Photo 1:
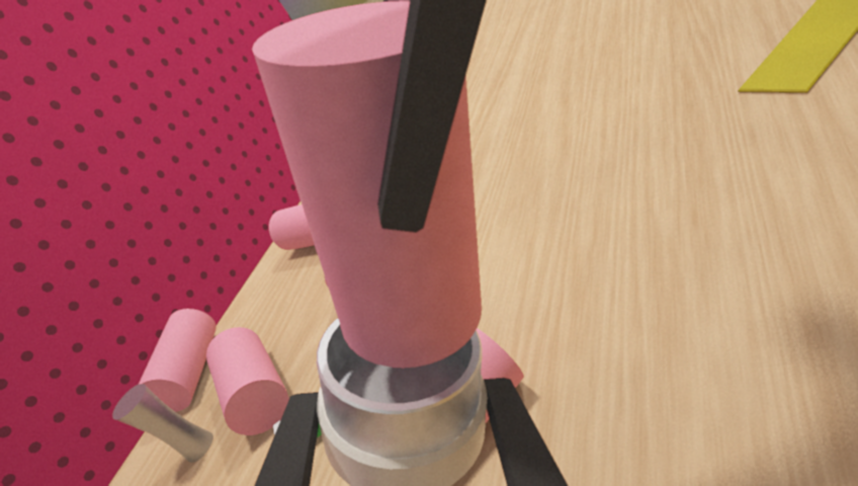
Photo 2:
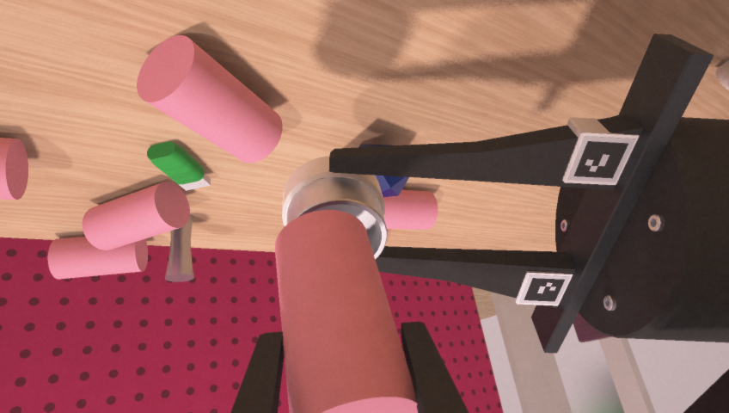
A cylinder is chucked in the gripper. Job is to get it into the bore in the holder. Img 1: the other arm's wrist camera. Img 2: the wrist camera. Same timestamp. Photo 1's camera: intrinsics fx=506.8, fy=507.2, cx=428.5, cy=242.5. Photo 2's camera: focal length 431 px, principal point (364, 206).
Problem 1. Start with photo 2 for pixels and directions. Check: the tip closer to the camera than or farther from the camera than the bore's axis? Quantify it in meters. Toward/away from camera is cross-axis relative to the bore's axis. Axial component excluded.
Closer, 0.0031 m
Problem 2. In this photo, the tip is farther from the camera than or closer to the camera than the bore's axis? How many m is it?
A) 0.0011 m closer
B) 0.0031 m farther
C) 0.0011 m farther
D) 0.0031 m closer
D
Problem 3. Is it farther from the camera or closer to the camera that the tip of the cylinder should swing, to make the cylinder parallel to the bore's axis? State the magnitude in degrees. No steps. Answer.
Farther, 7 degrees
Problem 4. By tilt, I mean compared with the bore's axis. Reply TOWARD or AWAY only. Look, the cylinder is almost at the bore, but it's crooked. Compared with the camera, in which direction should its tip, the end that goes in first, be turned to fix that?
AWAY
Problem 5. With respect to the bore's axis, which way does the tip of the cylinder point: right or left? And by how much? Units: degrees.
Left, 5 degrees
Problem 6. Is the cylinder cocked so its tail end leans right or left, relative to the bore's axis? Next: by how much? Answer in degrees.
Right, 5 degrees
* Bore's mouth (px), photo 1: (399, 345)
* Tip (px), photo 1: (411, 310)
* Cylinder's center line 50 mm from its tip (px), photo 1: (362, 54)
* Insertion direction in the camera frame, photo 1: [0.01, 0.85, 0.53]
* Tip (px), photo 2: (322, 243)
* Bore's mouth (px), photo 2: (337, 240)
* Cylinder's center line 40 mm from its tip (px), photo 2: (346, 368)
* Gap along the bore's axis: 0.0043 m
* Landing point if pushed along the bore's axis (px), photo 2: (321, 234)
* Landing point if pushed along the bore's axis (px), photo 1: (411, 326)
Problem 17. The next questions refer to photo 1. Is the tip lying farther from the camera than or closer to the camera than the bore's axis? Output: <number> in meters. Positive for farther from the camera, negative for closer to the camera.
0.0051
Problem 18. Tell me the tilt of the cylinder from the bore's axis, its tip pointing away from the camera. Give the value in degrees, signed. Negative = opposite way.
5
